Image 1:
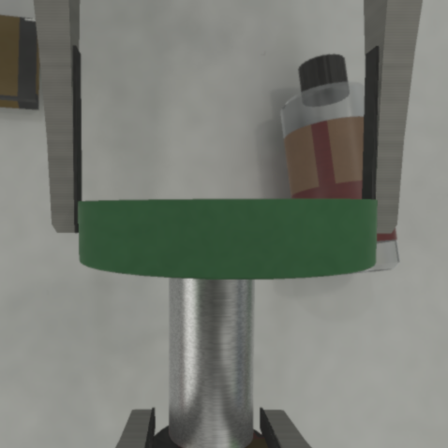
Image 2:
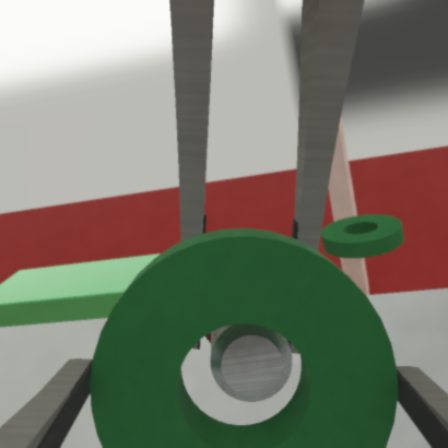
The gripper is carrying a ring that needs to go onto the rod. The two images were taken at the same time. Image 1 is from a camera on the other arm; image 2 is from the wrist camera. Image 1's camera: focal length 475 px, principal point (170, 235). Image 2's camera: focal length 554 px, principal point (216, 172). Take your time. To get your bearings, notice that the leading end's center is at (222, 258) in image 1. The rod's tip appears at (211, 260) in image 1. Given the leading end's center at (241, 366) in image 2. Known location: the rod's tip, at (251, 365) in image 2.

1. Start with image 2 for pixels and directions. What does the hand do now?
It's lined up and straight, so guide it straight on.
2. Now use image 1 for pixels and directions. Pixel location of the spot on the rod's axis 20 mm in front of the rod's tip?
(212, 144)
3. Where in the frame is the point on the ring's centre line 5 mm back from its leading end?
(222, 230)
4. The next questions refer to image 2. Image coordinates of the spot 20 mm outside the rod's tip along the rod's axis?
(260, 419)
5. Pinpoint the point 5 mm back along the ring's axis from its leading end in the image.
(242, 377)
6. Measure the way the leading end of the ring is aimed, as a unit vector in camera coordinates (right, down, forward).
[0.00, -0.03, 1.00]
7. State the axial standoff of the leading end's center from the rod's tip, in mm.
0 mm
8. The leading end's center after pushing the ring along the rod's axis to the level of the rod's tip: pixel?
(241, 365)
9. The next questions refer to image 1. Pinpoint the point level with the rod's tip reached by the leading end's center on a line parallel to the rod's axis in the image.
(222, 260)
